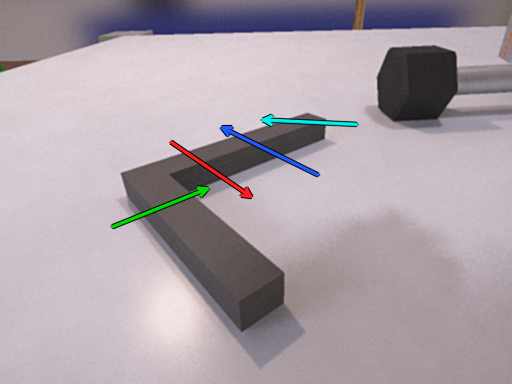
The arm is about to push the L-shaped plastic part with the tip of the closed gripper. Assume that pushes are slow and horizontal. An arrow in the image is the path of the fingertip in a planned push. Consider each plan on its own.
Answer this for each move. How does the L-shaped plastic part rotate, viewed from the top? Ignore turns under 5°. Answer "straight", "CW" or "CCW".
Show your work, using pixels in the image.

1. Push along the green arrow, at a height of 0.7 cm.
Center of mass: [225, 178]
Path: [112, 226] to [207, 188]
The line of the push goes through the center of mass.
That leaves almost no lever to turn it.
Answer: straight

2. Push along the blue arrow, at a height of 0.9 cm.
Center of mass: [225, 178]
Path: [317, 174] to [222, 127]
Looking along the push, its line passes 4.2 cm right of the center of mass.
Pushing on the right turns it counterclockwise.
Answer: CCW

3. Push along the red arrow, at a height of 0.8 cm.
Center of mass: [225, 178]
Path: [171, 142] to [250, 196]
The line of the push goes through the center of mass.
That leaves almost no lever to turn it.
Answer: straight
